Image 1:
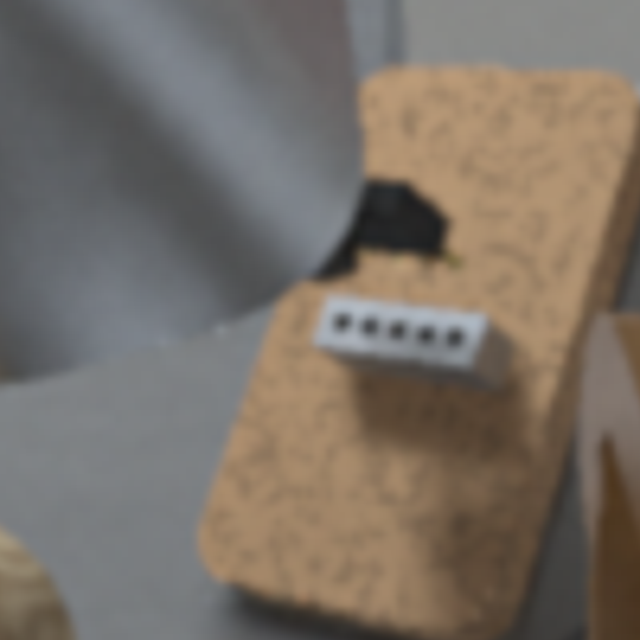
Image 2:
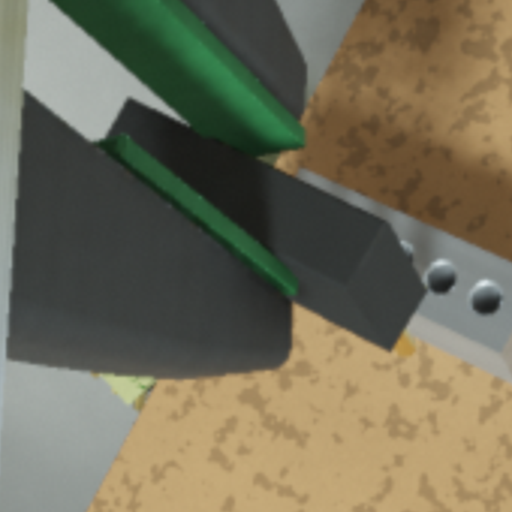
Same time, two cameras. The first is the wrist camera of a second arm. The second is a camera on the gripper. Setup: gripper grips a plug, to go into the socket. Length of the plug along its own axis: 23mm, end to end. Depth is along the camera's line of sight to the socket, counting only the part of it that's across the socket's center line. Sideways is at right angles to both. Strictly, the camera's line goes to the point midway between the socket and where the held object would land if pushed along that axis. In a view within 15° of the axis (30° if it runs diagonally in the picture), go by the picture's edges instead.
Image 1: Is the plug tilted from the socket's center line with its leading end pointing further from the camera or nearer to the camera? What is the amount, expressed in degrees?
Further, 1 deg
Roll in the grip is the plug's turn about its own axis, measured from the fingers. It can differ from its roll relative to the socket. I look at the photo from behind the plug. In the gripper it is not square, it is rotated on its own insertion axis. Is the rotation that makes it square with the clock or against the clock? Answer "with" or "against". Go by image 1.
against
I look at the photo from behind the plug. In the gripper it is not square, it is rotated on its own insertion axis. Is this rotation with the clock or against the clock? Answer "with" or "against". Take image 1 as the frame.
with
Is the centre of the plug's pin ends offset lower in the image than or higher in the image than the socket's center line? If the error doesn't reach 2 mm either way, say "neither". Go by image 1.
Higher
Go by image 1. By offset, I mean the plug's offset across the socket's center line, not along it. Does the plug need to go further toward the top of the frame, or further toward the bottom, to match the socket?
Further toward the bottom
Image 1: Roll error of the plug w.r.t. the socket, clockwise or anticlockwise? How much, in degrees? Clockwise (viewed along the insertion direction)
Clockwise, 1 deg
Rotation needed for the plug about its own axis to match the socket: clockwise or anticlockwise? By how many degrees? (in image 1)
Anticlockwise, 1 deg
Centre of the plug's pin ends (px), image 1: x=400, y=257
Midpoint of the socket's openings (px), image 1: x=396, y=330
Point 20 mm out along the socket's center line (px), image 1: x=329, y=274
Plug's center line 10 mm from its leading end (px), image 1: x=366, y=229
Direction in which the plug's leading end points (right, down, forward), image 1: [0.53, 0.38, 0.76]
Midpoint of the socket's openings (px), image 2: x=397, y=257
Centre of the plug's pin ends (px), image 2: x=317, y=301
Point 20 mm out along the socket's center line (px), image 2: x=340, y=165
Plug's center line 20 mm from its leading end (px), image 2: x=245, y=206
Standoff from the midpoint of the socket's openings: 8 mm
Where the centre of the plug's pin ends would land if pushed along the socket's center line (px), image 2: x=340, y=329
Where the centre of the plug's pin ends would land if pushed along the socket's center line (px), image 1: x=423, y=279
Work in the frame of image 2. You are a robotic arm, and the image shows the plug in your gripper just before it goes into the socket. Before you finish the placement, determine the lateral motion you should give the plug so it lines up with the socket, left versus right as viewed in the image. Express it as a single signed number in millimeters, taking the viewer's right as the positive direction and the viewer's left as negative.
+6 mm
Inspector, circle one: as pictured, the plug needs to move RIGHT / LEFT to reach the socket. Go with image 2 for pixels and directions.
Right
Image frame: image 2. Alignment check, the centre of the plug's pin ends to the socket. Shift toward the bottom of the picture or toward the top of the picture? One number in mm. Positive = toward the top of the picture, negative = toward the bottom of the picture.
6
